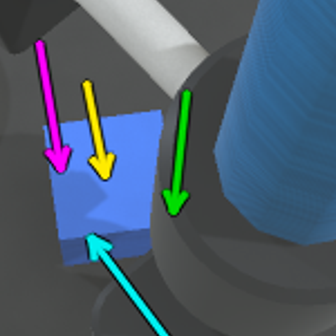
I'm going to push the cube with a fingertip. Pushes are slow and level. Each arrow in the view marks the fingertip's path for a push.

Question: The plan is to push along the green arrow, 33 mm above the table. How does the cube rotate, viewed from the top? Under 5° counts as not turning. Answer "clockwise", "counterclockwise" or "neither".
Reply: clockwise
